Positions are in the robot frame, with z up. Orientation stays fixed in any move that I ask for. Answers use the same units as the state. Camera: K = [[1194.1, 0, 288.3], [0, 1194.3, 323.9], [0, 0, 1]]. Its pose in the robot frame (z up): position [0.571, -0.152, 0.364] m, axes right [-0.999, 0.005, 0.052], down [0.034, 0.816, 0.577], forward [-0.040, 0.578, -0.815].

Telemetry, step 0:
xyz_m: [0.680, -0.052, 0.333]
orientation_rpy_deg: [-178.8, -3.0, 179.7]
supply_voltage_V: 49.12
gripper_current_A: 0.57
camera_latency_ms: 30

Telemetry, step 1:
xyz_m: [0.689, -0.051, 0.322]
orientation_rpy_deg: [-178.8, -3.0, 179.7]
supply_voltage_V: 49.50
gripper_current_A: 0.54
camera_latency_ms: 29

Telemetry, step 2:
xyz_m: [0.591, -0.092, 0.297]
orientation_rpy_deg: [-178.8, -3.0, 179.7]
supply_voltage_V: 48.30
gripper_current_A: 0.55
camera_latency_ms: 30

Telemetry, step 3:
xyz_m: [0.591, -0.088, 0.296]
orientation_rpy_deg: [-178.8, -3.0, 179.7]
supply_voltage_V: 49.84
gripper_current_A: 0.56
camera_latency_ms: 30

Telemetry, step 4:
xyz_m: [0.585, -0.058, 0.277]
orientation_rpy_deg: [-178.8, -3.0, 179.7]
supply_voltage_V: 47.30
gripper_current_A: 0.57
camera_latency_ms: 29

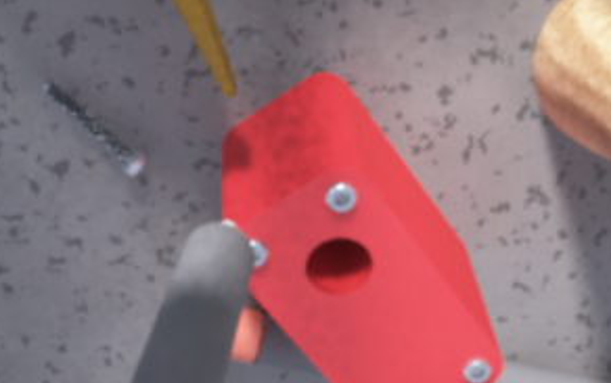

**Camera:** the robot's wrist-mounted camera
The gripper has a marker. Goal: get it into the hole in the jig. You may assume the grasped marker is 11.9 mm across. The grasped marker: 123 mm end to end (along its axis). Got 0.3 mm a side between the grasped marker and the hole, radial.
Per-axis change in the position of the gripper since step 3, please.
[-0.006, 0.030, -0.019]

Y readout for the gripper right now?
-0.058 m
